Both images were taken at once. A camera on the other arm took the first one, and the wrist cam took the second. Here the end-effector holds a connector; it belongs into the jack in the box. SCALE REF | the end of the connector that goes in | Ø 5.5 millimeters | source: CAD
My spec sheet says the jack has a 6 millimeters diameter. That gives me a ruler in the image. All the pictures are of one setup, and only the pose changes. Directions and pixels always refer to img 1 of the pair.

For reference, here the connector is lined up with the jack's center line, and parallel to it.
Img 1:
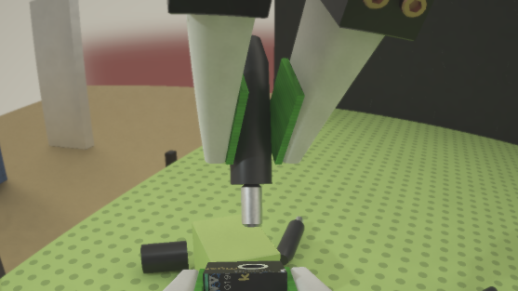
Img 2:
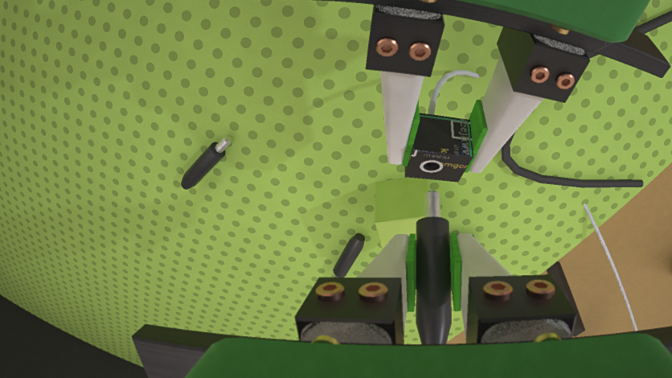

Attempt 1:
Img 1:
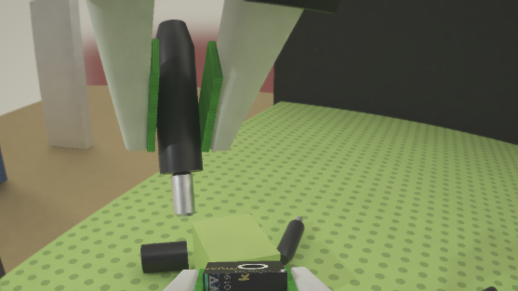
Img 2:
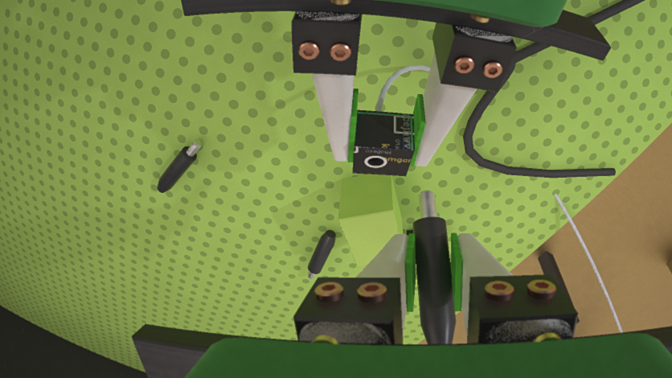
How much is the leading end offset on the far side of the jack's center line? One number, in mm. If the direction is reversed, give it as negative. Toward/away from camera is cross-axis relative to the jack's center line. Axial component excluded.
-4
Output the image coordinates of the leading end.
(184, 216)

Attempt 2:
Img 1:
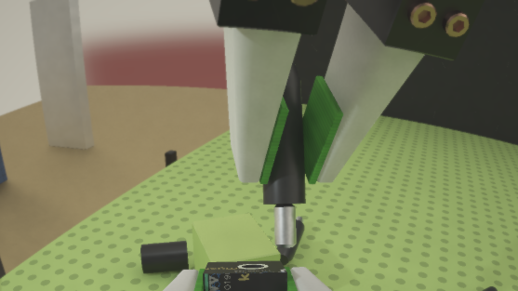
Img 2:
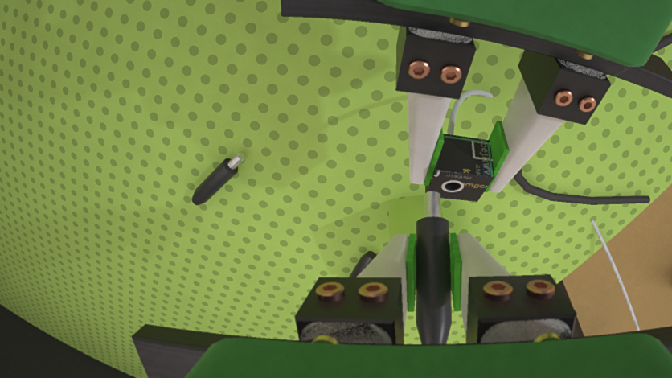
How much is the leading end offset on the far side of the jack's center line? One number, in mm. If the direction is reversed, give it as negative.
-2
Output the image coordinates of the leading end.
(285, 247)

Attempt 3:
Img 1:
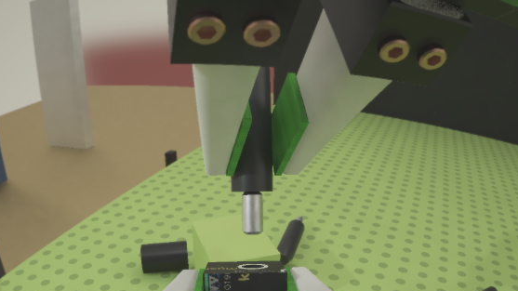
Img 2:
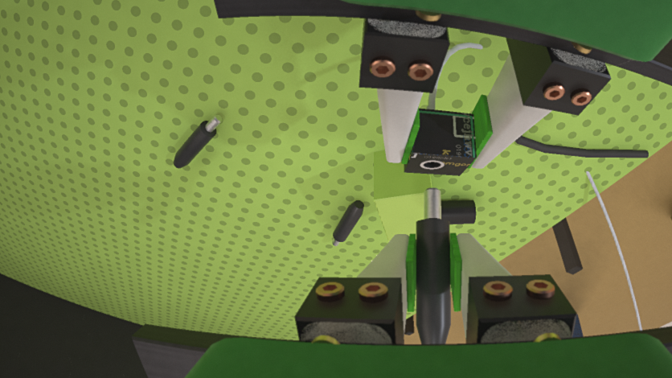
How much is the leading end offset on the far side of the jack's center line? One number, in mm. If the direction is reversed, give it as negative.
0
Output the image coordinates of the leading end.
(252, 234)

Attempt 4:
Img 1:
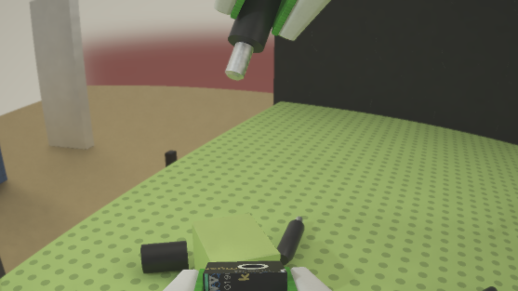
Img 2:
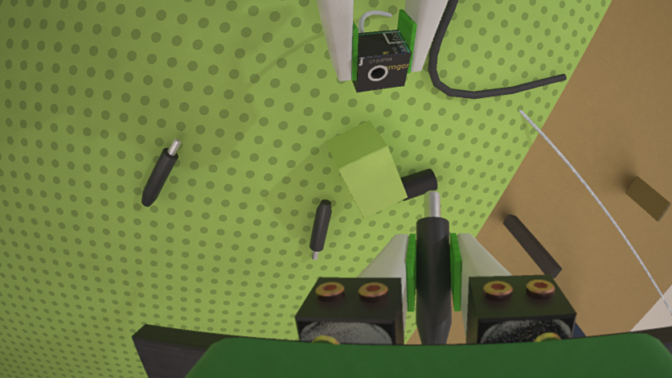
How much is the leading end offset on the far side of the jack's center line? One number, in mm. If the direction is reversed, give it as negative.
+8
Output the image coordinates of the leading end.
(233, 77)

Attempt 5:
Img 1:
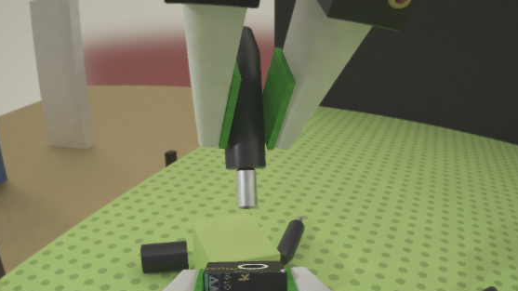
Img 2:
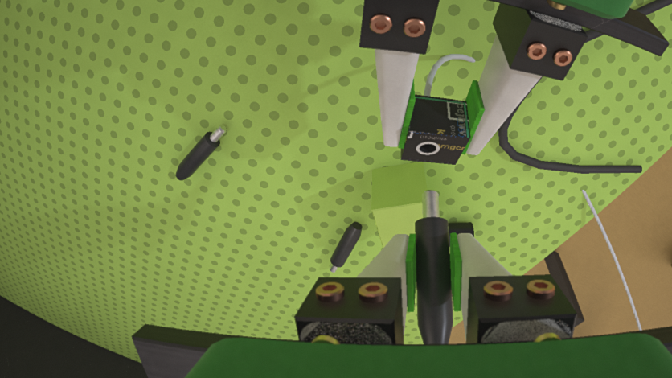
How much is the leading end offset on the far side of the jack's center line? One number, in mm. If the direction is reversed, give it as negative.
+4
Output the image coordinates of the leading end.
(247, 208)
